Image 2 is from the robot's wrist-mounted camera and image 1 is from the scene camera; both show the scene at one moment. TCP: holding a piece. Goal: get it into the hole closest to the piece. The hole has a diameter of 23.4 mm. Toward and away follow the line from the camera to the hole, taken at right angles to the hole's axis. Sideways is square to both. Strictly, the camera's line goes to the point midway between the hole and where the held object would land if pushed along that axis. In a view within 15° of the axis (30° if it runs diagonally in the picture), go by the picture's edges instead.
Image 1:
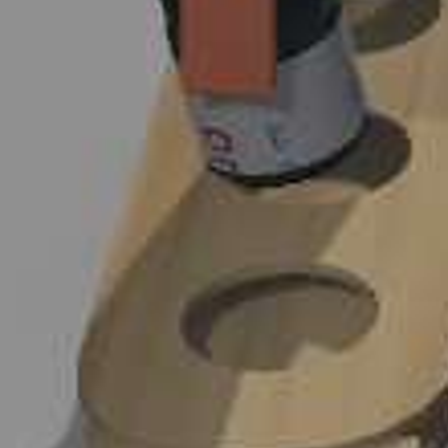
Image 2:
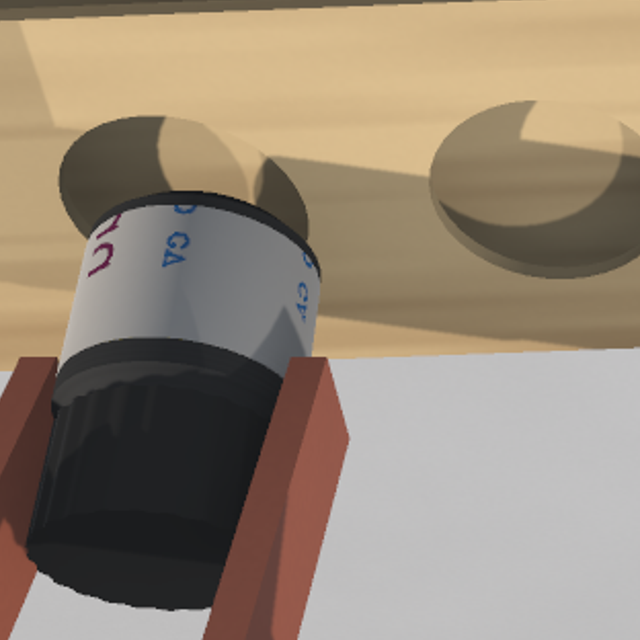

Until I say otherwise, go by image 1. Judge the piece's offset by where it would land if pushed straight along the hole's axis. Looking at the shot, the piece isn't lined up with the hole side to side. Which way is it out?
Left
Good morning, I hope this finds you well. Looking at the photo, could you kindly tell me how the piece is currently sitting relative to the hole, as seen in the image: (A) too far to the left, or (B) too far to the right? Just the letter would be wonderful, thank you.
A
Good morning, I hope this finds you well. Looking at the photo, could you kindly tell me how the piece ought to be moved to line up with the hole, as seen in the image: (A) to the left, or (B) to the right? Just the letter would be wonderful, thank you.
B
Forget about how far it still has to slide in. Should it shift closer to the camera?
No
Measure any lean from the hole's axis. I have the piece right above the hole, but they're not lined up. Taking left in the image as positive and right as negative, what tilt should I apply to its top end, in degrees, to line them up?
-8°
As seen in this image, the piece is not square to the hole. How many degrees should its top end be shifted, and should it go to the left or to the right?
8 degrees, to the right
